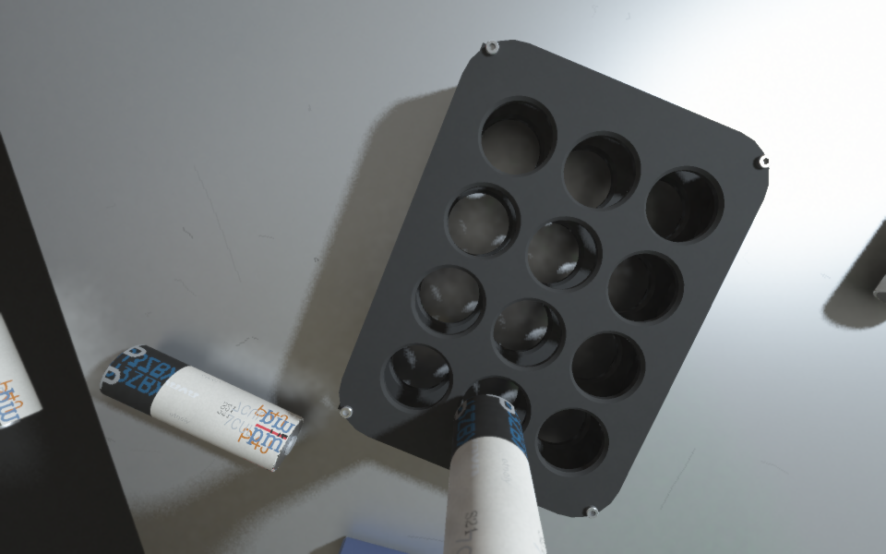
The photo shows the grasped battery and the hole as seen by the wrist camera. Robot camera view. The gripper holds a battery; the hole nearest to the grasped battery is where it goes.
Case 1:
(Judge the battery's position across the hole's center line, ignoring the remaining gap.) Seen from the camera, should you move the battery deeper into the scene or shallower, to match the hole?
Shallower
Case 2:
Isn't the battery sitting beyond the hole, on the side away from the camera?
Yes
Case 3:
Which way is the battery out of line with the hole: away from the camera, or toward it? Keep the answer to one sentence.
It is out of line away from the camera.
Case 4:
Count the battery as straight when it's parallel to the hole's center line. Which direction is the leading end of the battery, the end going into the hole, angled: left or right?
right
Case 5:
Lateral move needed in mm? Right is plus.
3.2 mm
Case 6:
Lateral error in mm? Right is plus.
-3.2 mm
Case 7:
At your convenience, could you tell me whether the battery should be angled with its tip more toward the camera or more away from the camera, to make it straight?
Away
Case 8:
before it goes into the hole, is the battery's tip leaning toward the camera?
yes
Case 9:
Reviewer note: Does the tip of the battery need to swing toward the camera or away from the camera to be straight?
The tip needs to swing 7° away from the camera.
